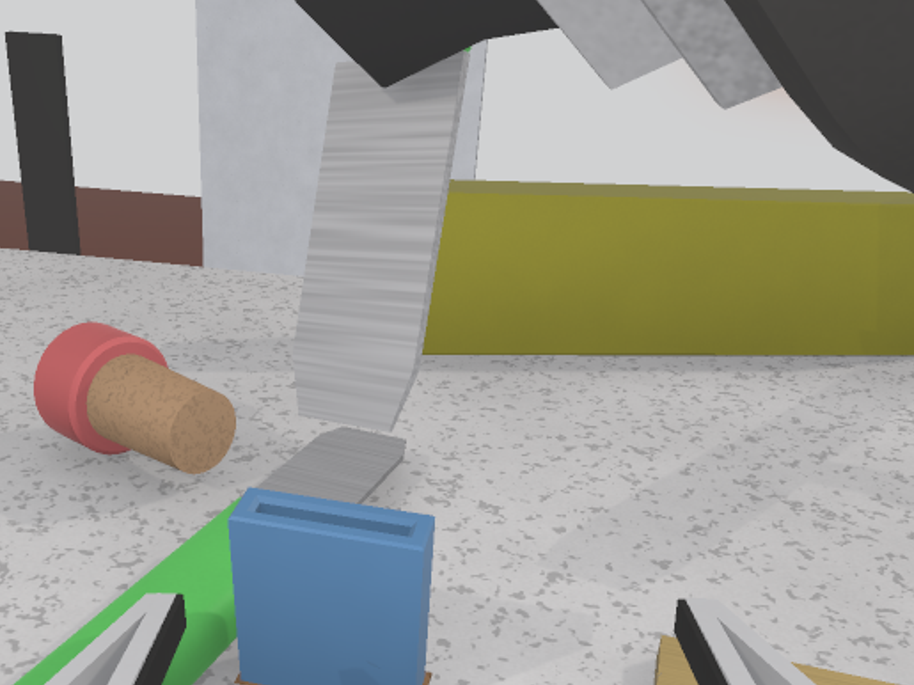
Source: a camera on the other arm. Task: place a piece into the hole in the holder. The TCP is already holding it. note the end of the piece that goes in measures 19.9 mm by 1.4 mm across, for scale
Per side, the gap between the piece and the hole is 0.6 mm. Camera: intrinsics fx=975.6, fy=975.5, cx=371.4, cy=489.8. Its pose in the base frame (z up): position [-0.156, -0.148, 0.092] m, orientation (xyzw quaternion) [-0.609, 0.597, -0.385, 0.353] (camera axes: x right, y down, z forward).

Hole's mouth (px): [332, 515]
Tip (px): [343, 423]
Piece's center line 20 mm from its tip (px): [367, 268]
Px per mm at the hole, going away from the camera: 4.4
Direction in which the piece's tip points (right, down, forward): [-0.16, 0.98, 0.10]
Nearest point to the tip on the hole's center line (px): [331, 441]
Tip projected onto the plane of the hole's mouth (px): [343, 496]
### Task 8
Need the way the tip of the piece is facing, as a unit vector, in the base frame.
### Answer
[-0.36, 0.12, -0.93]
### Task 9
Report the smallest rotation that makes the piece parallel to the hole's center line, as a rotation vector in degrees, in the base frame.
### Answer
[-9, -28, 0]
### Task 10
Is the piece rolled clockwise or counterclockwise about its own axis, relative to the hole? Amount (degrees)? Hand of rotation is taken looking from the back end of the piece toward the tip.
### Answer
26 deg clockwise
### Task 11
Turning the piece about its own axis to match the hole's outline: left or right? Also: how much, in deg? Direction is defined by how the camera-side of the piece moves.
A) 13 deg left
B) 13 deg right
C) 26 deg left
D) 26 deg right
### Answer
D
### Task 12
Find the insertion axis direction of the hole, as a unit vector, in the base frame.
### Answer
[0.12, -0.03, -0.99]
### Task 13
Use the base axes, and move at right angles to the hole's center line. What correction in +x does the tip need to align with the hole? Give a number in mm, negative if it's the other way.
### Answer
-4
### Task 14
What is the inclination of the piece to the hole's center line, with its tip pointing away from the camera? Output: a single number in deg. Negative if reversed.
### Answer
-28
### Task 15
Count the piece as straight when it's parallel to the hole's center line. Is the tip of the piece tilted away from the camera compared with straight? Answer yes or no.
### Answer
no
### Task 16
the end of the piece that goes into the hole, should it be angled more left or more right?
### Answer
right
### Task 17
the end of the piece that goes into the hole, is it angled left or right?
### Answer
left
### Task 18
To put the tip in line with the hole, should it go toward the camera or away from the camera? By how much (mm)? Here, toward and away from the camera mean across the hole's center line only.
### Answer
4 mm toward
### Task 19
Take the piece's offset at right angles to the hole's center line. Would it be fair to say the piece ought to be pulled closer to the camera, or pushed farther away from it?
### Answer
pulled
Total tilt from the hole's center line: 29 deg
